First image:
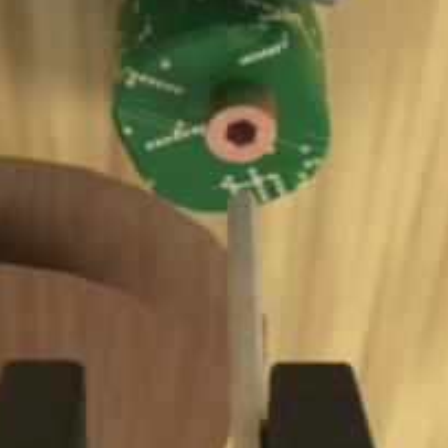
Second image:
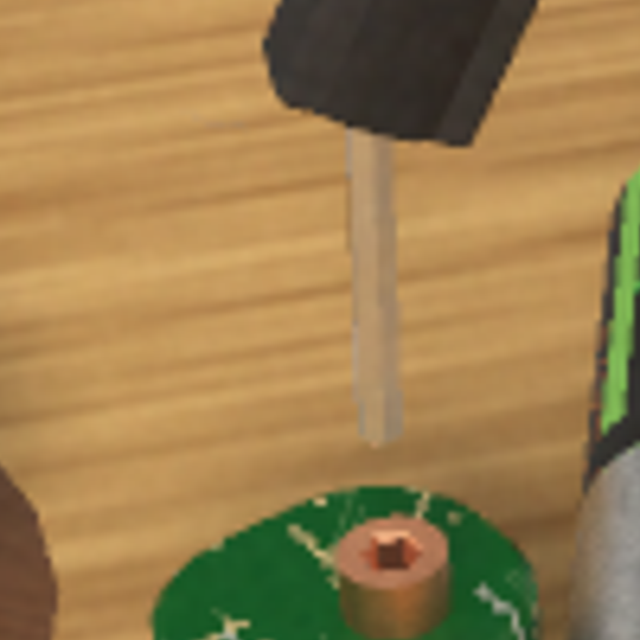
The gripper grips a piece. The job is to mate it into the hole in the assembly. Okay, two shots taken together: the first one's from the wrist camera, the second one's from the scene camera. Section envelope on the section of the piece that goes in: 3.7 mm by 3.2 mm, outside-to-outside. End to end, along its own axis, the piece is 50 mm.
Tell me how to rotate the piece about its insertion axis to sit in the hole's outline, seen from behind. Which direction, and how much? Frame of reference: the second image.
Counterclockwise, 23 degrees
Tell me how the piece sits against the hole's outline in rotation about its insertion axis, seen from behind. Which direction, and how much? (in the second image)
Clockwise, 23 degrees
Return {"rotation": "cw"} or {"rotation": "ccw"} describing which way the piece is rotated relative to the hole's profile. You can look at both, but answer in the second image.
{"rotation": "cw"}
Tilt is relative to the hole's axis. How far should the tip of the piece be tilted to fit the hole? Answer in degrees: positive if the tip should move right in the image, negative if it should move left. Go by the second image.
+3°
